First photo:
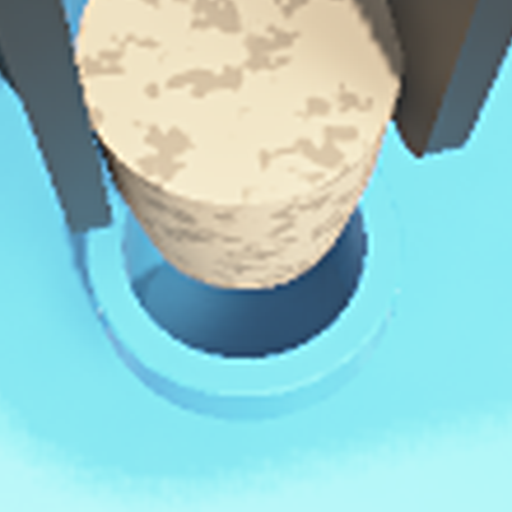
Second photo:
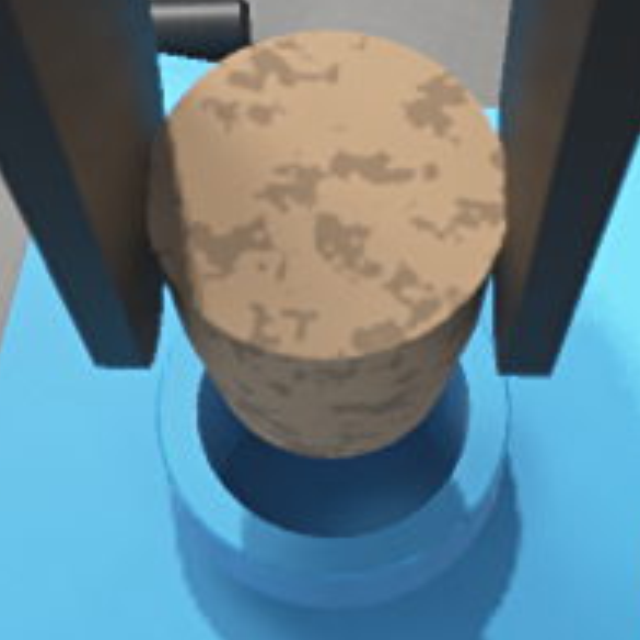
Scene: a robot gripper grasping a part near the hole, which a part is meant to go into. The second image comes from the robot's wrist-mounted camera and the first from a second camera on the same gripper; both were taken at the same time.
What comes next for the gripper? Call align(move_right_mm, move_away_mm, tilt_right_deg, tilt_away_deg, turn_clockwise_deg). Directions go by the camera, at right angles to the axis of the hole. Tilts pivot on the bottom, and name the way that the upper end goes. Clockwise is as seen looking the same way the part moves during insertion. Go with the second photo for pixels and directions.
align(0.0, 0.0, 0, 0, 0)
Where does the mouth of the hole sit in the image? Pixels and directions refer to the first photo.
(244, 242)
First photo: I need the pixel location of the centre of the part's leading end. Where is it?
(243, 188)
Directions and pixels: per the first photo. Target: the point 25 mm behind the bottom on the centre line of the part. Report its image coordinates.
(239, 65)
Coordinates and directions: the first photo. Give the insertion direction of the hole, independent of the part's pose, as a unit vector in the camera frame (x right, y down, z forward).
[0.00, 0.32, 0.95]
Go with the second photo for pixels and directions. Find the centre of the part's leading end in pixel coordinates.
(331, 344)
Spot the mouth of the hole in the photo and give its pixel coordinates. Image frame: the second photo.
(333, 406)
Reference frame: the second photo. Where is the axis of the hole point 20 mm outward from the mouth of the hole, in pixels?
(330, 315)
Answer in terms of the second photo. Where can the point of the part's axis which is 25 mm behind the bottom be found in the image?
(327, 203)
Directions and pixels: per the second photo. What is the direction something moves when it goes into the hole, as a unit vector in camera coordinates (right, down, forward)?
[0.00, 0.32, 0.95]
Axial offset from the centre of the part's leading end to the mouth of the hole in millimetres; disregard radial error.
14.1 mm
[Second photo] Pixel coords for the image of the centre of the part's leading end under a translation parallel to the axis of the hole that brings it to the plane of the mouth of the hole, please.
(333, 406)
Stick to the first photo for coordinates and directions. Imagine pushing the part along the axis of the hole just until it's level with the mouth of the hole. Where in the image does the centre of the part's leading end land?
(244, 242)
